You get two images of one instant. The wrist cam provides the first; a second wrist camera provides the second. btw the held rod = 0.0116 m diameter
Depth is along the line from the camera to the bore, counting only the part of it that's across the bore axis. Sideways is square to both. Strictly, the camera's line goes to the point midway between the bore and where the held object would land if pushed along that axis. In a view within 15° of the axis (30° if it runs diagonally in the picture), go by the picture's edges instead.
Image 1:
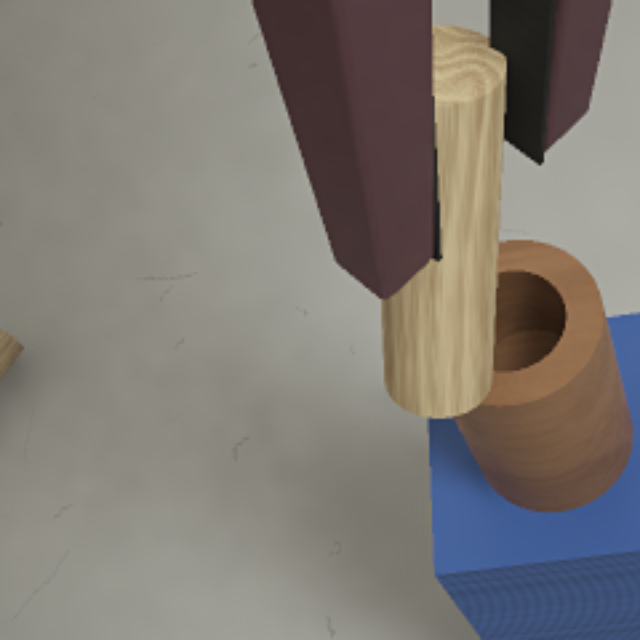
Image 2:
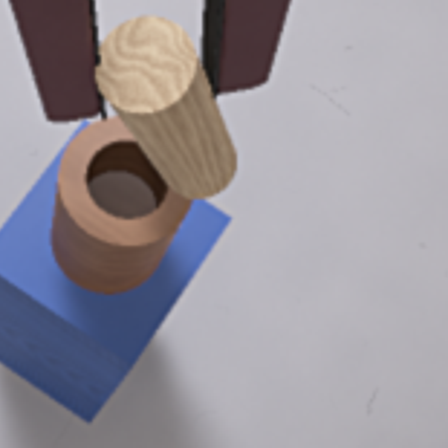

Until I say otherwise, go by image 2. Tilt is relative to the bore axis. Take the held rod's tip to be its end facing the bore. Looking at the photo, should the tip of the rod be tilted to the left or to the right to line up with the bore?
To the left.
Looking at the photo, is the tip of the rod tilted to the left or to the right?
To the right.
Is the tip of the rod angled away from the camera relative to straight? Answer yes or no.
yes
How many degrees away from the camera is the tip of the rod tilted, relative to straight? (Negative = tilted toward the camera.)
11°
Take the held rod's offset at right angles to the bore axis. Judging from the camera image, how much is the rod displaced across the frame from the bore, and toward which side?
9.0 mm toward the right
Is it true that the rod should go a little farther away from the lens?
No
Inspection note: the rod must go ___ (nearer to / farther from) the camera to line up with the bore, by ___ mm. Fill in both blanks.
Nearer to, 5.8 mm
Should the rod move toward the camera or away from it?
toward
